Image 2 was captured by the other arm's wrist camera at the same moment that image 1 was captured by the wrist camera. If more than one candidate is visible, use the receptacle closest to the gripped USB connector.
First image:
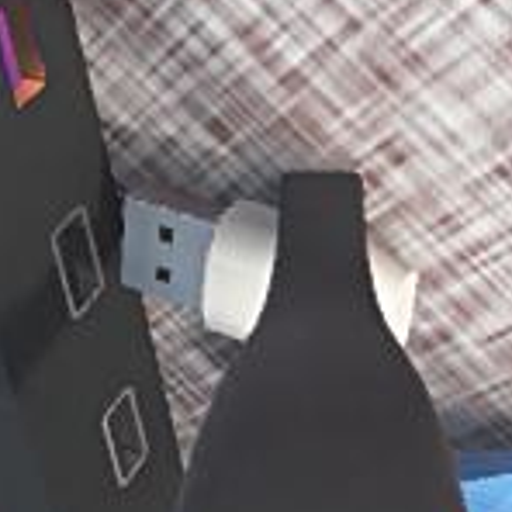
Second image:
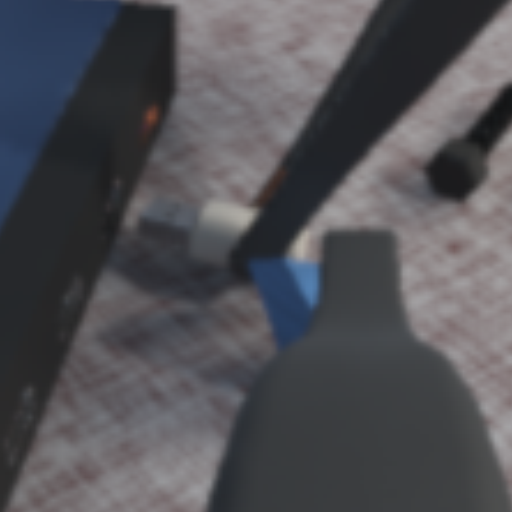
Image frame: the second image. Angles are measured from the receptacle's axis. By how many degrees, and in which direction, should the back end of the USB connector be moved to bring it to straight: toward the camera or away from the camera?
2°, away from the camera

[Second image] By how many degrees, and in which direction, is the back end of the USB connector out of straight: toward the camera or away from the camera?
2°, toward the camera

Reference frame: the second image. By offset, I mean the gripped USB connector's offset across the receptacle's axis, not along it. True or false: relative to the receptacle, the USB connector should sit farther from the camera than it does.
False

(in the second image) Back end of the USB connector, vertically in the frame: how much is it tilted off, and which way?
7°, down
